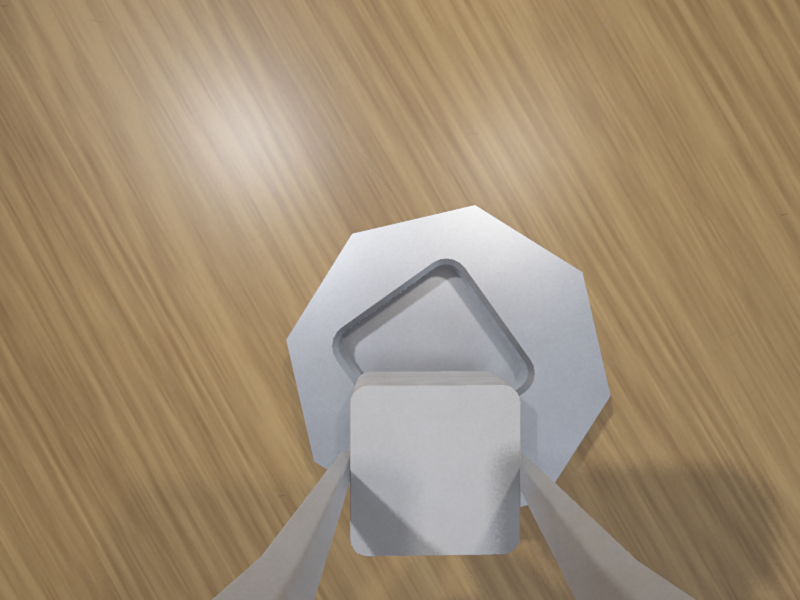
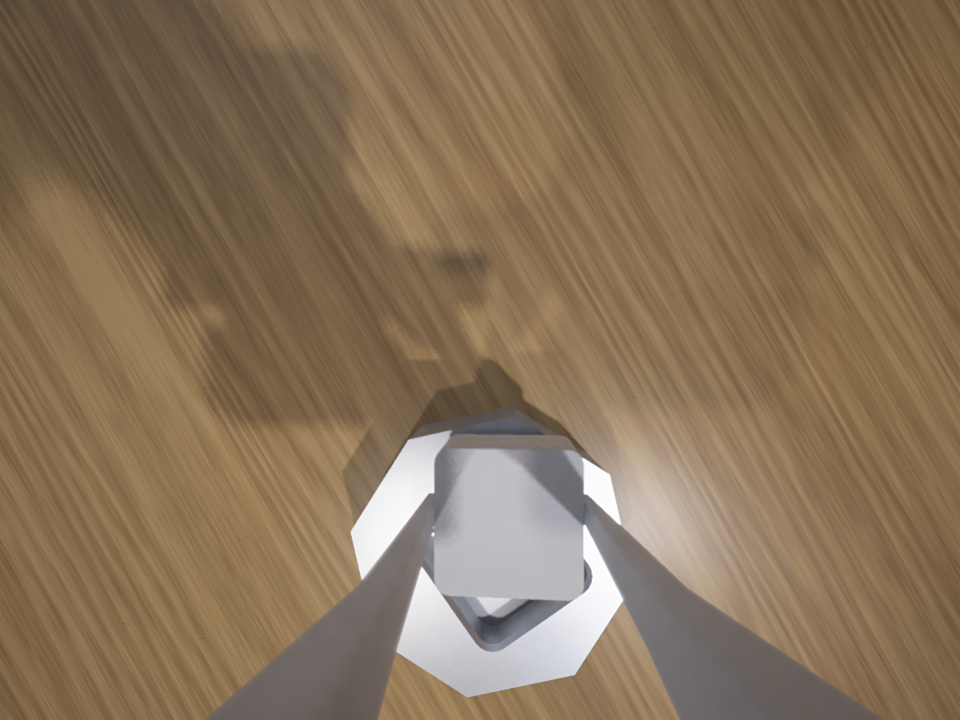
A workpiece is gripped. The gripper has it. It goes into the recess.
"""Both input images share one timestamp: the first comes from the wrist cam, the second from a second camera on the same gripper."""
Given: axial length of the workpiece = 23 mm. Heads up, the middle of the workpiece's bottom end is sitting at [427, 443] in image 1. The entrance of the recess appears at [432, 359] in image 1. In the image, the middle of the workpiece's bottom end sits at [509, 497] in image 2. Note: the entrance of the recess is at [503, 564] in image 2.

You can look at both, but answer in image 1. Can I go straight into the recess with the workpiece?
No. Swing the workpiece's tail end 3° left, pivoting on its leading end. Turn it 35° counterclockwise, as seen from its tail end. Move the workpiece 0.16 cm right and 2.41 cm up in the image. Then push it straight in.
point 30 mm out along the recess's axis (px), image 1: [438, 375]
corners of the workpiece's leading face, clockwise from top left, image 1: [355, 371], [499, 370], [499, 513], [355, 515]
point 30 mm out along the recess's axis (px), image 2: [507, 615]
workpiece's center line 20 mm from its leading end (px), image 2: [508, 519]
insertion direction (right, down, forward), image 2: [0.02, -0.01, 1.00]
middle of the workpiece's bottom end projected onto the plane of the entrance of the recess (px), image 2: [508, 494]
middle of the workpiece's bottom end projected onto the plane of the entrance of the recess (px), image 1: [427, 439]
